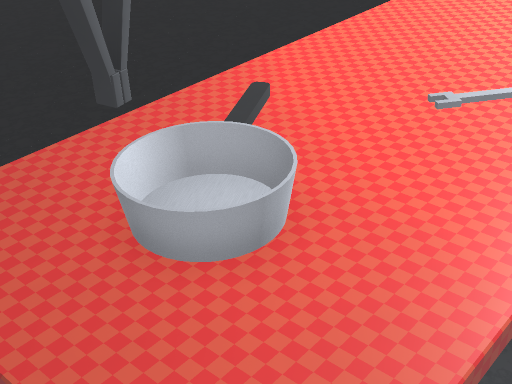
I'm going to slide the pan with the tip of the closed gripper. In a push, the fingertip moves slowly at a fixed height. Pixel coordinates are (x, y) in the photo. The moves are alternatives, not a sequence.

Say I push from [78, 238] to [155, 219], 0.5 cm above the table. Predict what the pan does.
It slides along with almost no turn.

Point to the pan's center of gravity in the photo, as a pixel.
[209, 192]

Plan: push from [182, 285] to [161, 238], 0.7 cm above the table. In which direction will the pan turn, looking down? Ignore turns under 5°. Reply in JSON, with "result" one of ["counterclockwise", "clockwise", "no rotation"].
{"result": "clockwise"}
